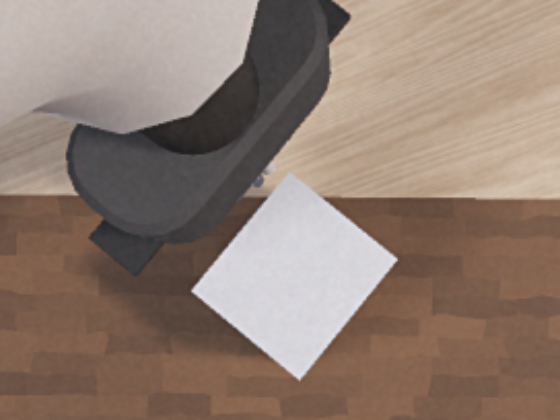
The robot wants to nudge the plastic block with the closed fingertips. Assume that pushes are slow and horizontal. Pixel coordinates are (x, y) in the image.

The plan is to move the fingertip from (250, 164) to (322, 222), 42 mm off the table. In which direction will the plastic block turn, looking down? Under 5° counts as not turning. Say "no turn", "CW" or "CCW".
CW

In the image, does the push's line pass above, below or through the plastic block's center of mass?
Above it

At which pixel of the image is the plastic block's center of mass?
(300, 277)

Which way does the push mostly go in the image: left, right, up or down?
right
